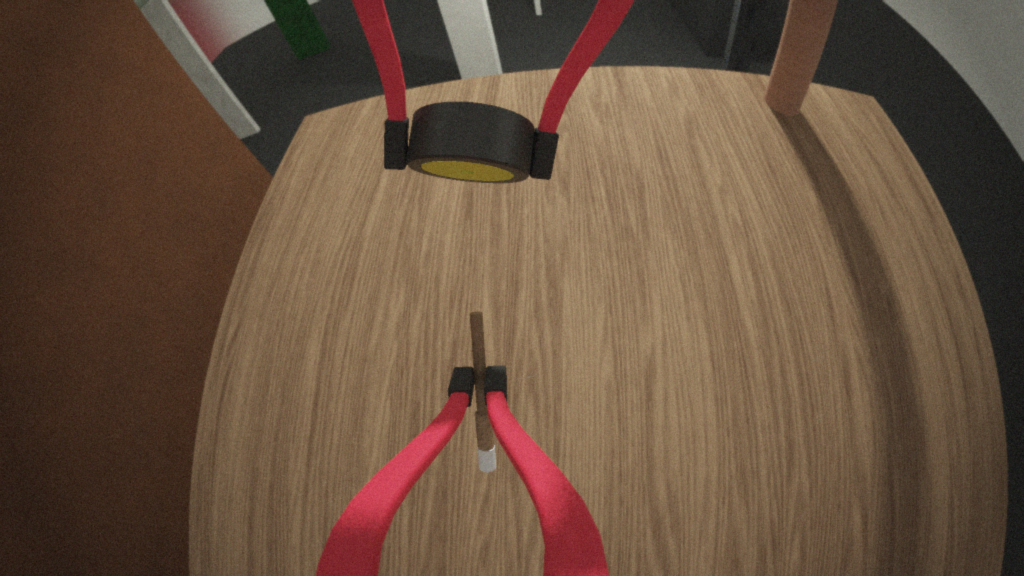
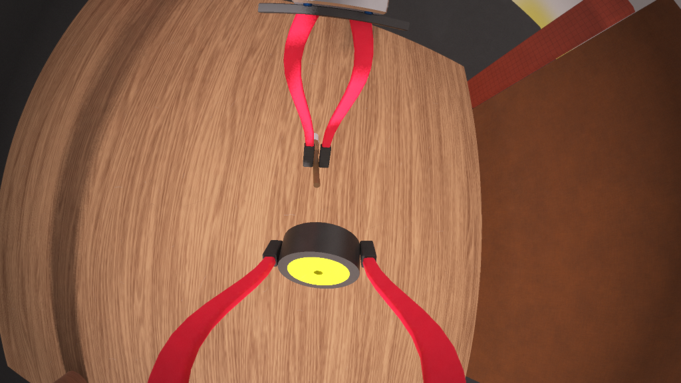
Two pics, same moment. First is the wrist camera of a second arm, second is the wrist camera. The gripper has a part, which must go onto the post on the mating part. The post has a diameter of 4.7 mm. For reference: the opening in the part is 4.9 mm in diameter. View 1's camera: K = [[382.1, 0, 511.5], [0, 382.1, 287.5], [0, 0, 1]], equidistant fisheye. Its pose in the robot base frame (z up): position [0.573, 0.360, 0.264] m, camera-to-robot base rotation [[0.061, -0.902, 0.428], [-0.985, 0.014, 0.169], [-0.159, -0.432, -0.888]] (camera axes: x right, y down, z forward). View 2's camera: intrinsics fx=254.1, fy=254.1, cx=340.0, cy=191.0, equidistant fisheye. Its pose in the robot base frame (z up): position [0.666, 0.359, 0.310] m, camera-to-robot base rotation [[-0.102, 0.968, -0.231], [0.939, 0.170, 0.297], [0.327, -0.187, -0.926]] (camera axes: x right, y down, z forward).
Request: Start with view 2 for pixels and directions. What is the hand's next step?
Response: Swing the part's rear end 9° to the right and 2° nearer to the camera, pivoting on its leading end. Move the part 0.6 mm to the left. Then slide it straight on.
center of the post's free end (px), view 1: (476, 313)
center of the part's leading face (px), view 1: (467, 171)
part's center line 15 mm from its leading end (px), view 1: (472, 131)
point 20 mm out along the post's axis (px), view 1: (472, 257)
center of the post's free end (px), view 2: (316, 185)
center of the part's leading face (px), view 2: (321, 244)
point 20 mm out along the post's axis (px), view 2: (317, 205)
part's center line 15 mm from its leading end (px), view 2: (318, 267)
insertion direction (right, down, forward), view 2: [-0.10, -0.68, 0.72]
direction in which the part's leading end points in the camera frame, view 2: [0.05, -0.71, 0.70]
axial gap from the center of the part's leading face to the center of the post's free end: 50.3 mm
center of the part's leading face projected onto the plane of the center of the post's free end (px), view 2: (317, 185)
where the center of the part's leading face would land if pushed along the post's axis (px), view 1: (474, 313)
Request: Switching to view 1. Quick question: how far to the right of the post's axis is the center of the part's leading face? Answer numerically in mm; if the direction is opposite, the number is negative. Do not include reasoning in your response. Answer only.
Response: -0.6
